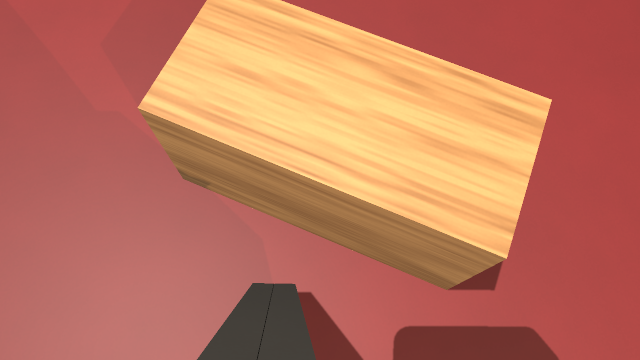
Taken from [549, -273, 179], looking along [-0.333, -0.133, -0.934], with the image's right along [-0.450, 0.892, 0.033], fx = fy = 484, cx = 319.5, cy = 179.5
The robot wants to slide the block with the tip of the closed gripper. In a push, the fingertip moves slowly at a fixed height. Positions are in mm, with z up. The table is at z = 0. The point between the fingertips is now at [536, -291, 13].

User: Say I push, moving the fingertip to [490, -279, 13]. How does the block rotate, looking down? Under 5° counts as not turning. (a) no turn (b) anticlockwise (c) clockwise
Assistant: b
